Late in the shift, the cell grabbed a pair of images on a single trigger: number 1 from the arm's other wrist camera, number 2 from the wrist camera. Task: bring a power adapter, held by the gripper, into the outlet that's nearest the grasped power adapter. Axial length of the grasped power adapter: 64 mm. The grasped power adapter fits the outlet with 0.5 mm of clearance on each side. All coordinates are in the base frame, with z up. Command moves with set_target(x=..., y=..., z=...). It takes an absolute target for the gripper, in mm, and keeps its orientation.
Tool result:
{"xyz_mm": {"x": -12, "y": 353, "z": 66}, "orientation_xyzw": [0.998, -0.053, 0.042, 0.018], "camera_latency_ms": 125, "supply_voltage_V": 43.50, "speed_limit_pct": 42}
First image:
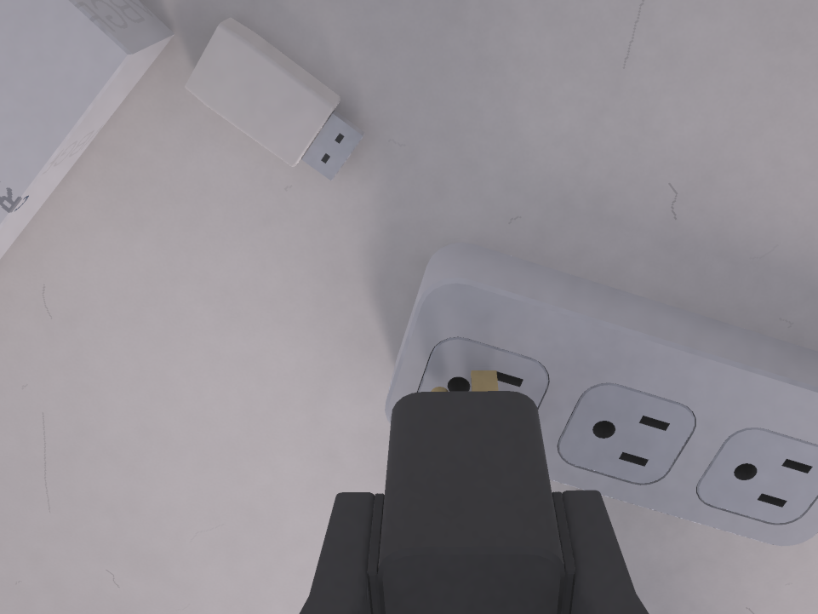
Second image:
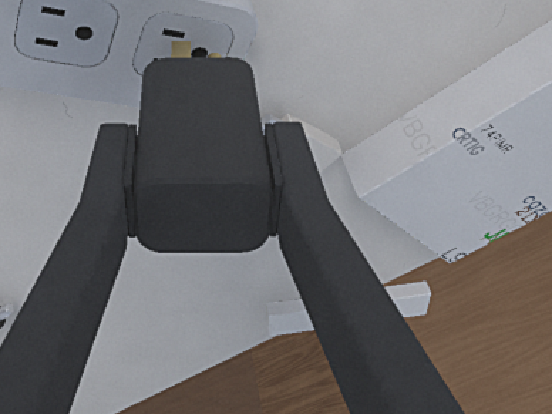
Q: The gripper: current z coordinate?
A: 66 mm
